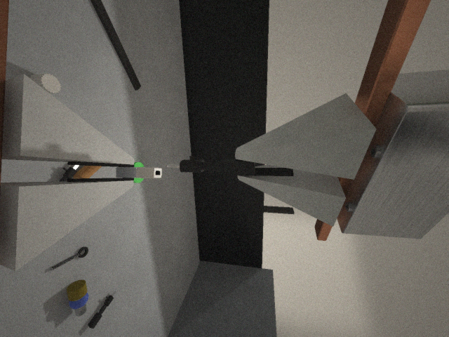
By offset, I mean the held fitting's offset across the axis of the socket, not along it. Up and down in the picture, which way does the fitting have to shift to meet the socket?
Down

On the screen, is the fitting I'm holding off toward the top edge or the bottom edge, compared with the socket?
top

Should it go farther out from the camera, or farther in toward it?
Farther in toward the camera, 7.0 mm.

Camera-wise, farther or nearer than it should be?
Farther

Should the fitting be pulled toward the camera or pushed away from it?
pulled
